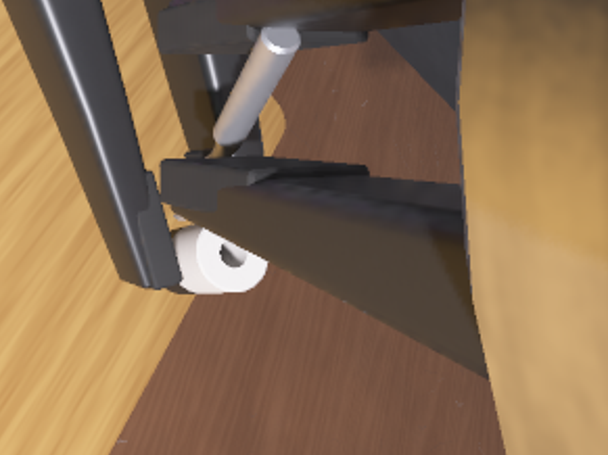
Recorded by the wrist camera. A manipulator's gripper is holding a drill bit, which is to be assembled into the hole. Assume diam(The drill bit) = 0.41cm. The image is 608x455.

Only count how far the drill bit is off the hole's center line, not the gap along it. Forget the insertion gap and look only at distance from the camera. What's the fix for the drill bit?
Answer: Move it away from the camera.
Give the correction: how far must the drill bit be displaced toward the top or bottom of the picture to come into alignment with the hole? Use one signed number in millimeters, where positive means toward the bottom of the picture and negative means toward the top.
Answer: +8 mm
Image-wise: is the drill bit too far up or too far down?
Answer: Too far up
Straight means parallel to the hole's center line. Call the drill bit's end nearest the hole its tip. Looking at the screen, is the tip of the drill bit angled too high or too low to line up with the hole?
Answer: Too low
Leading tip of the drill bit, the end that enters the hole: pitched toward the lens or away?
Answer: Away
